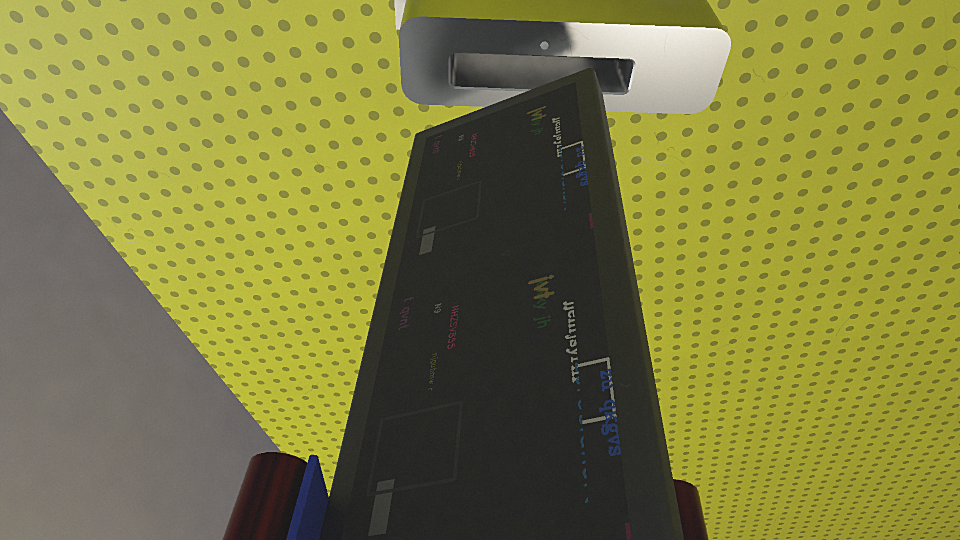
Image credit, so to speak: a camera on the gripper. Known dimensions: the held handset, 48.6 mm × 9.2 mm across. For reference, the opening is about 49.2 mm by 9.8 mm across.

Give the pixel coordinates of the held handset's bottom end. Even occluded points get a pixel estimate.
[505, 116]
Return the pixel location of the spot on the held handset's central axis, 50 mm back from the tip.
[500, 246]
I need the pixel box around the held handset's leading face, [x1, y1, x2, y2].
[416, 68, 601, 158]
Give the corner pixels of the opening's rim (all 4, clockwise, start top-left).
[450, 53], [635, 60], [627, 93], [450, 87]
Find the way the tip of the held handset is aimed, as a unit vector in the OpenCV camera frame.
[0.05, -0.69, 0.72]
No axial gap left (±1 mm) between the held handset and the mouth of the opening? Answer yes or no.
no
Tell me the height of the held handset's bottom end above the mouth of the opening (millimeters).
17.7 mm
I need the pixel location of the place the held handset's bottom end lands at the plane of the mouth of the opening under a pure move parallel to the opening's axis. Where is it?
[504, 81]
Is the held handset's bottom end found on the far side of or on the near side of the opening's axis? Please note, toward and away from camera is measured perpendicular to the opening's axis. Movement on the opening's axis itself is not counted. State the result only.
far side
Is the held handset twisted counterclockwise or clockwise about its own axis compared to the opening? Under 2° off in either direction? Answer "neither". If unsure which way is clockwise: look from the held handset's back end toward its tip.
counterclockwise
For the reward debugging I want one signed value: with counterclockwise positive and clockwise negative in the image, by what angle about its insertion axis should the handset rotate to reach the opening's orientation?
-26.4°
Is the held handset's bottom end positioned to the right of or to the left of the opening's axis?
left
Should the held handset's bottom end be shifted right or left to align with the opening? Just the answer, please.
right
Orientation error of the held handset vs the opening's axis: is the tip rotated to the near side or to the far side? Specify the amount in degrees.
far side, 1.8°
